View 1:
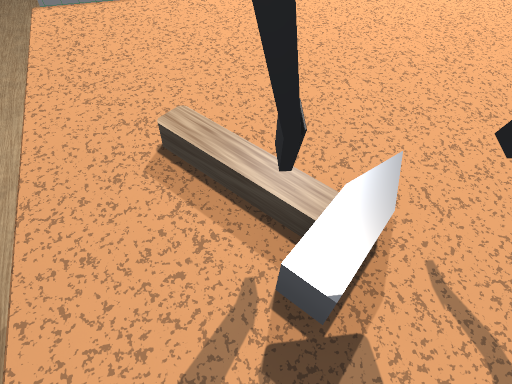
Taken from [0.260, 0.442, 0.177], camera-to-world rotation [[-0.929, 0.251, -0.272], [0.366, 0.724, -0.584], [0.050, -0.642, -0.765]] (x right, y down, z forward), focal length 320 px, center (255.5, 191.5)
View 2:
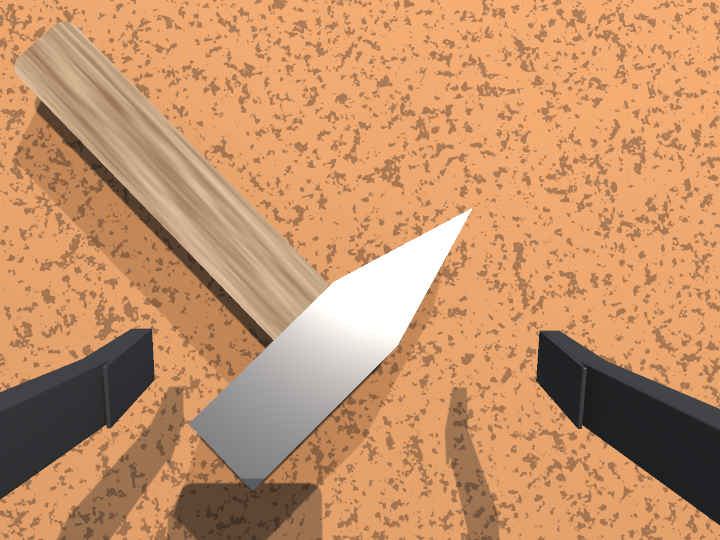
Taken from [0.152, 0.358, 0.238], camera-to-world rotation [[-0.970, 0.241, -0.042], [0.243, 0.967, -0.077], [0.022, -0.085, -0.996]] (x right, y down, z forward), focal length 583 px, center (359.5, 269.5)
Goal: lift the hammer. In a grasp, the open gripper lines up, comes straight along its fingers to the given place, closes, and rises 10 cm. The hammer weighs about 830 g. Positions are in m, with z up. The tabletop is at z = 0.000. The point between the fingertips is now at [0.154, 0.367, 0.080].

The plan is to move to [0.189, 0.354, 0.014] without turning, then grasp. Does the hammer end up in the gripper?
No.

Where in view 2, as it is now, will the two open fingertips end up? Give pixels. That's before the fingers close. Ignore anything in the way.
[112, 332] and [384, 333]
